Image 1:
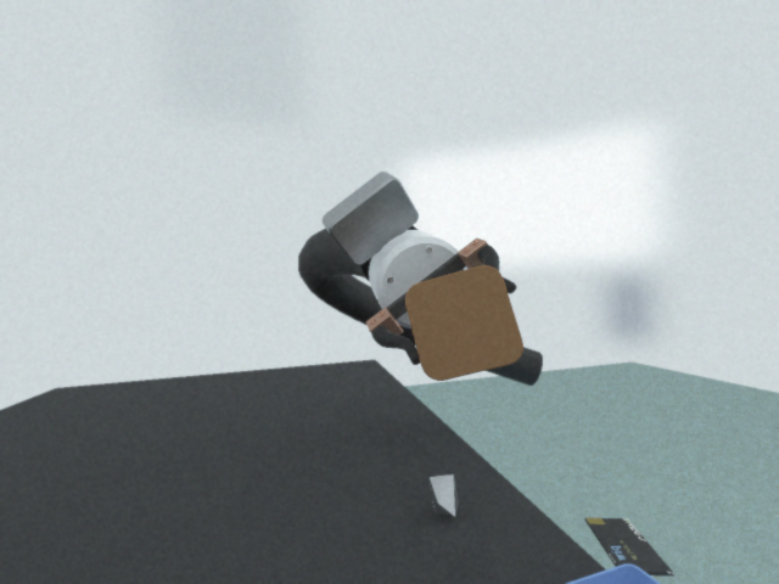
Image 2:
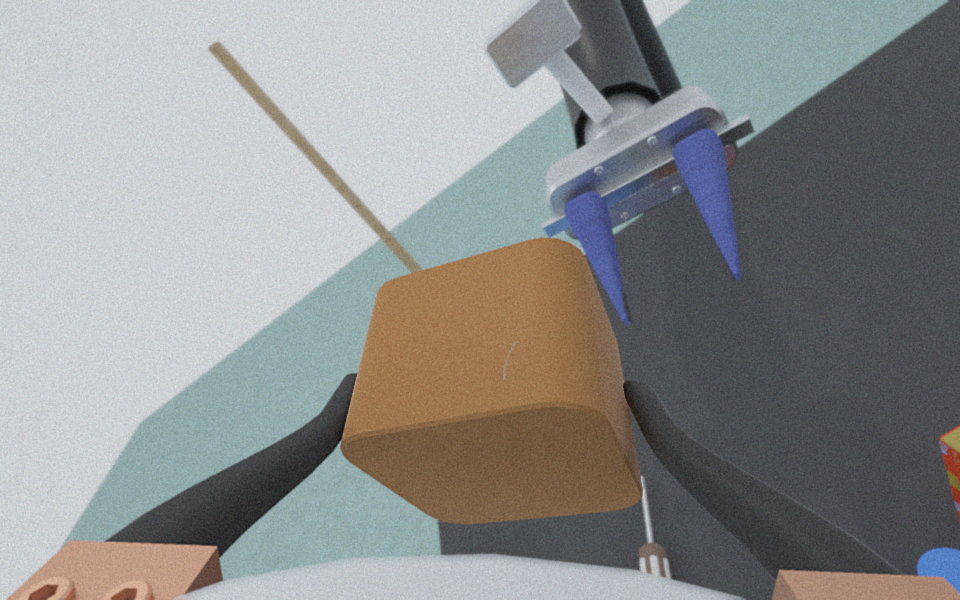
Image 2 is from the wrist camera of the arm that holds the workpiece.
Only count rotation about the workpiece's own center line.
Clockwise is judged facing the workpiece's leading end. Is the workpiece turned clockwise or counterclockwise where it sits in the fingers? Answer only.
clockwise
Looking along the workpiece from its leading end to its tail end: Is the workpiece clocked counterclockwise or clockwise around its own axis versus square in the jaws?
clockwise
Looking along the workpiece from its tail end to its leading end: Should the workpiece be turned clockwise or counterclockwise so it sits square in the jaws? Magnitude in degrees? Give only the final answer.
clockwise, 23°
